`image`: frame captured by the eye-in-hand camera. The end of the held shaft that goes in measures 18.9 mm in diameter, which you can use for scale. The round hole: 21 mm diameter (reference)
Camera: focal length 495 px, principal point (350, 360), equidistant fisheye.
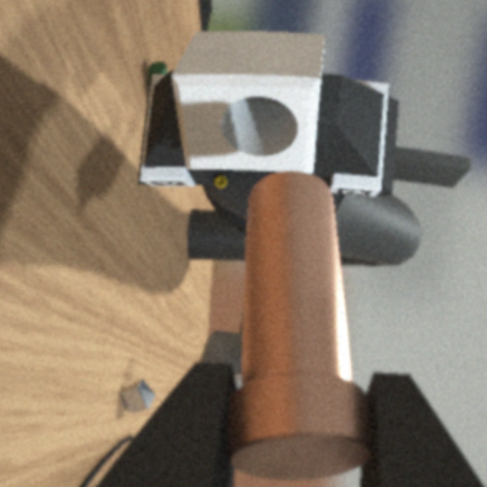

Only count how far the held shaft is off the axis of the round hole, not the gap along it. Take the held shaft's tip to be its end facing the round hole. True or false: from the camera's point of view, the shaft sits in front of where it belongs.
True
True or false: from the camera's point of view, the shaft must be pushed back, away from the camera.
True
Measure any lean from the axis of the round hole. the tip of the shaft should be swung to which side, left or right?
right
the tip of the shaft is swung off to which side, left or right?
left
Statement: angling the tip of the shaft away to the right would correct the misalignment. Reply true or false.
true
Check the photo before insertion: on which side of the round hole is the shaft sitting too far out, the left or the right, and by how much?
The right, 10.5 mm
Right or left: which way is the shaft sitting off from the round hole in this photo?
right
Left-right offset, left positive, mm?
-10.5 mm
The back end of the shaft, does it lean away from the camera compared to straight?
No
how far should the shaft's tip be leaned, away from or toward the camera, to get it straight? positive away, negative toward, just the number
-4°
